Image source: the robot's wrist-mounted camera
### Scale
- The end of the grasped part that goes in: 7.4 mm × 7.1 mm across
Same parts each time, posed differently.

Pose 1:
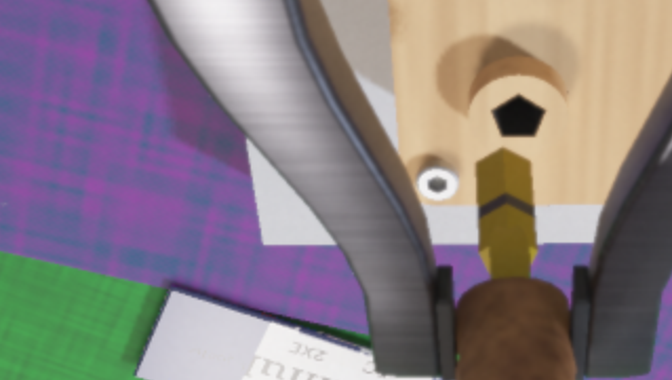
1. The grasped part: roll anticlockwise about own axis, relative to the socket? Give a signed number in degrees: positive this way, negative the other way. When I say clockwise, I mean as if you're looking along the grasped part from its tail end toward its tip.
0
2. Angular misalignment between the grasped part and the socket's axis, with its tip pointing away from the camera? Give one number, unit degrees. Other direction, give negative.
-5
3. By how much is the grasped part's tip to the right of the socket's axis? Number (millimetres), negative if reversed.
-2.2
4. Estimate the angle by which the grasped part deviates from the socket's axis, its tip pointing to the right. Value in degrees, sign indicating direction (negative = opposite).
-2
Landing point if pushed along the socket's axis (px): (502, 114)

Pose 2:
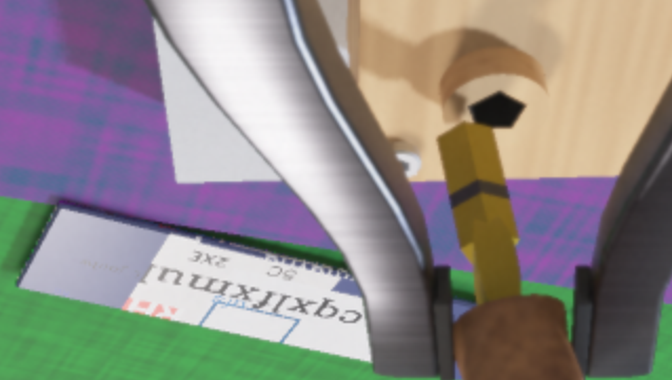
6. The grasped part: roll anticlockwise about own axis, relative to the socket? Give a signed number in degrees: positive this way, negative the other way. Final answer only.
6
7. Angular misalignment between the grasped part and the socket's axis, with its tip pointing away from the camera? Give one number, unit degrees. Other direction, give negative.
-7
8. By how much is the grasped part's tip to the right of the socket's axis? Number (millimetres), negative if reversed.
-4.5
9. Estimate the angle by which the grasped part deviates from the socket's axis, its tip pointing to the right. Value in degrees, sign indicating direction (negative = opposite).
-4
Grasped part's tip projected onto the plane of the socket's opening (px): (462, 119)

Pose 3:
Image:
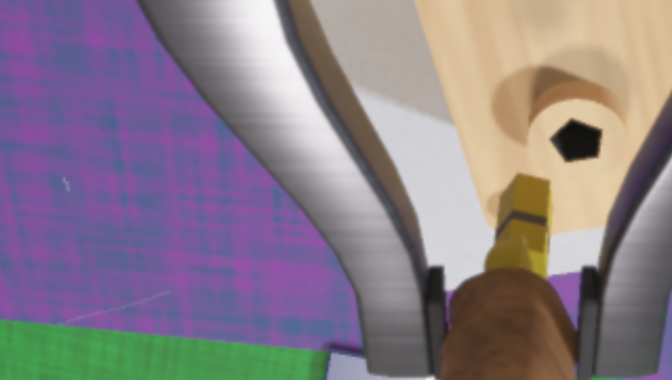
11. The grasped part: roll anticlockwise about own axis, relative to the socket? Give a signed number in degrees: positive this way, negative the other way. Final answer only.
9
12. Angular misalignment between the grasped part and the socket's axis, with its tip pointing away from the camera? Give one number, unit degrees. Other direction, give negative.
3
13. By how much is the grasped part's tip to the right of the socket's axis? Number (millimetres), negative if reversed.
-6.3
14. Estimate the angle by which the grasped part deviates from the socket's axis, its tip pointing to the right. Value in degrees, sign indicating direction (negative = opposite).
1
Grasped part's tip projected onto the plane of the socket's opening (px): (532, 149)

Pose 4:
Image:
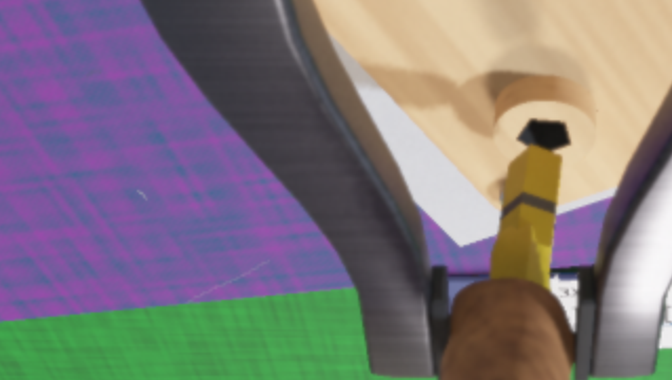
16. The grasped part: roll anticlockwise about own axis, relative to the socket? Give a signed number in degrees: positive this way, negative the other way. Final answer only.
-14
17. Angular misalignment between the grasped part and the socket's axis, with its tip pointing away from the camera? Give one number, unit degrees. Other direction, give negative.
6
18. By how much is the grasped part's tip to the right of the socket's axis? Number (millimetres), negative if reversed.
-0.8
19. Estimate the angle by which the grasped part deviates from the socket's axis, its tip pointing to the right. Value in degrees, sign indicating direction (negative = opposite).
4
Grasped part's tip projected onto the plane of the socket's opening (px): (539, 128)
